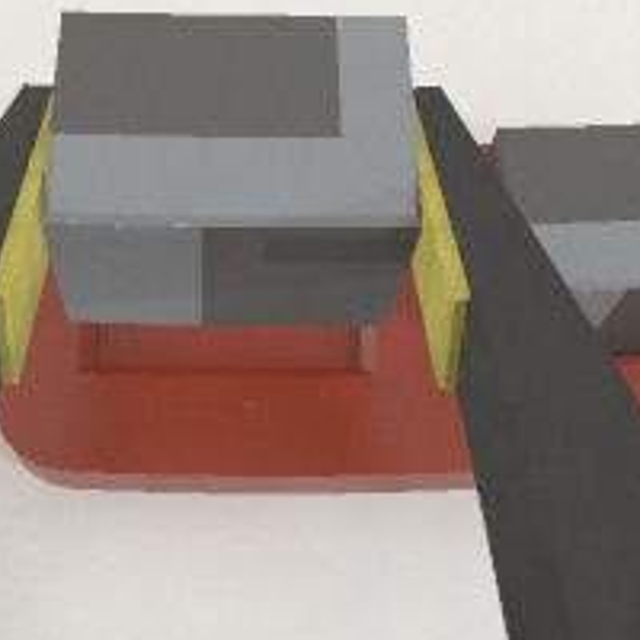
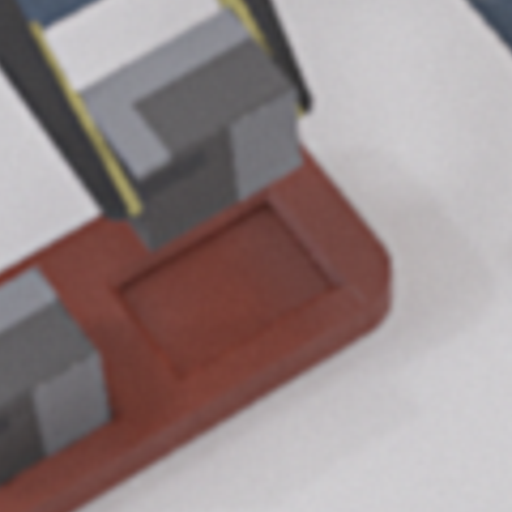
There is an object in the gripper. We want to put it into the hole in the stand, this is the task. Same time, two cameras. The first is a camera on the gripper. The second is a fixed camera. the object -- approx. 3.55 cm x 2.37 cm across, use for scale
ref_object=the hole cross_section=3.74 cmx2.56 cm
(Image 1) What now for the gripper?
Shift the object 7.5 mm farther from the camera. Then push it straight in.
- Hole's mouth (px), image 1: [228, 279]
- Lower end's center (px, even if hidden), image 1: [228, 233]
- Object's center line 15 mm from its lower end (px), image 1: [230, 176]
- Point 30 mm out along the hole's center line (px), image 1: [229, 188]
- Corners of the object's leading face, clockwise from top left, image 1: [89, 146], [369, 150], [377, 321], [76, 317]
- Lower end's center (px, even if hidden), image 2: [195, 169]
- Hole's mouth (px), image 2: [225, 281]
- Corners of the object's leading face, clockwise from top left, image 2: [93, 172], [236, 90], [297, 165], [152, 250]
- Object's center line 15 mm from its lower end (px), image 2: [189, 127]
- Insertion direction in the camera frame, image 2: [0.00, 0.57, 0.82]
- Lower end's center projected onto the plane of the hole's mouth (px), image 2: [205, 255]
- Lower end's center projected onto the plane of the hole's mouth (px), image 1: [227, 327]
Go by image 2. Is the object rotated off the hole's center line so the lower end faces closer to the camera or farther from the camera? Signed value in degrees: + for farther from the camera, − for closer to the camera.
0
